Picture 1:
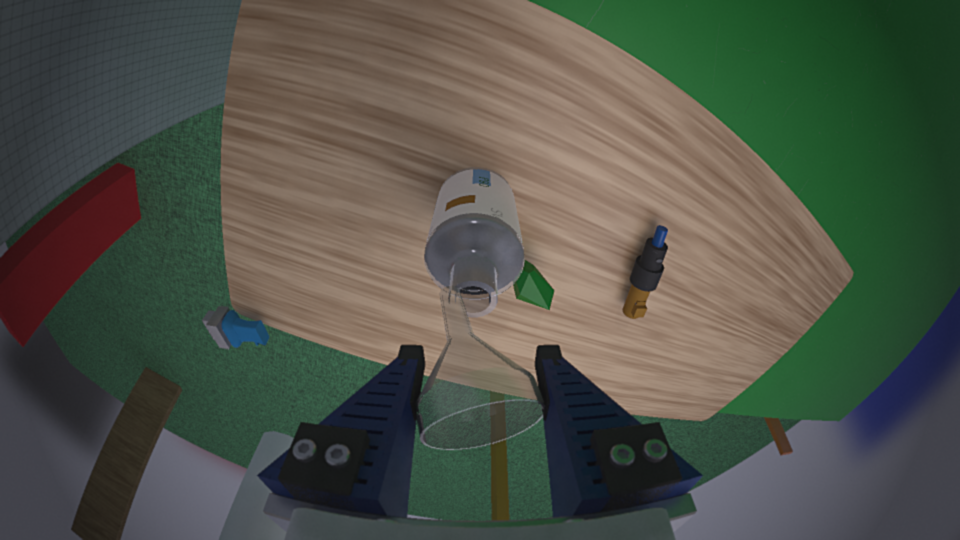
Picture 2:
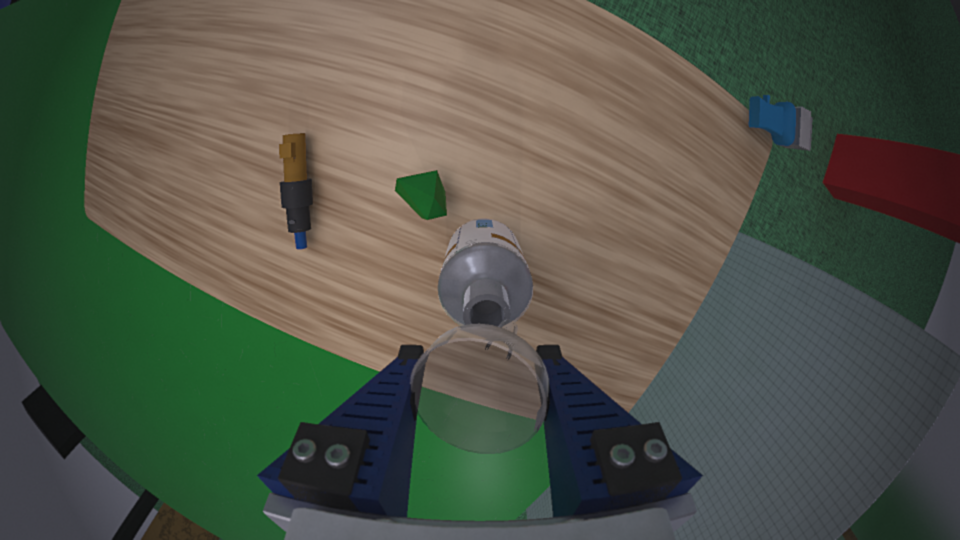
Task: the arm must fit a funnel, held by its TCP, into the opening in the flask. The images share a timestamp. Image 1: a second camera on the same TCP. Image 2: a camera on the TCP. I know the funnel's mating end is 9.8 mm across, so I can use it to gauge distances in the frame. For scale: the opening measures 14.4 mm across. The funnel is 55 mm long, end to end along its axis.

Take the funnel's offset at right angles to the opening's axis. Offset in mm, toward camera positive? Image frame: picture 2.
-6.1 mm
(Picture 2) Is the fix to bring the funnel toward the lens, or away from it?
Toward the lens, 6.1 mm.
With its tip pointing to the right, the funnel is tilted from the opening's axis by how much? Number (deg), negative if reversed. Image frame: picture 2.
13.0
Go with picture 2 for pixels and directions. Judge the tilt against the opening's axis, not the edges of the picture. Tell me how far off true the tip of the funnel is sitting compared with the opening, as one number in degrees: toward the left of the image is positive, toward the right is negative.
-13.0°
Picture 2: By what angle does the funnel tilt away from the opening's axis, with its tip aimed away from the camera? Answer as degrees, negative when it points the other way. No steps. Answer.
9.1
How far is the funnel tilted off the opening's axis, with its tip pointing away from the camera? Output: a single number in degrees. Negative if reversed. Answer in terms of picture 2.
9.1
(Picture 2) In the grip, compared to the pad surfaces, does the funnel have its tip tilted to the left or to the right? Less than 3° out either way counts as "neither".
Right
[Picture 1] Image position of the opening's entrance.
(472, 300)
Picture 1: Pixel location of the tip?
(449, 292)
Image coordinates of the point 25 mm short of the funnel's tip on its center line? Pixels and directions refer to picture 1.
(462, 346)
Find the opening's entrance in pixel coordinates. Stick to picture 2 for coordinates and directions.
(486, 315)
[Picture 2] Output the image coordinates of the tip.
(508, 328)
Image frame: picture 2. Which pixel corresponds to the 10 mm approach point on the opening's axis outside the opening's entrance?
(487, 327)
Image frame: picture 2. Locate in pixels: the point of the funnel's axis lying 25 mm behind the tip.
(496, 354)
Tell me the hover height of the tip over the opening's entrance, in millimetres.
1.6 mm
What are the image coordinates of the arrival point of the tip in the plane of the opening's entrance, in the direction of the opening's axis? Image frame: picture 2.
(508, 326)
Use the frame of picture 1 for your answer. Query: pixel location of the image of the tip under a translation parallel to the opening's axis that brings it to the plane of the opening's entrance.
(449, 290)
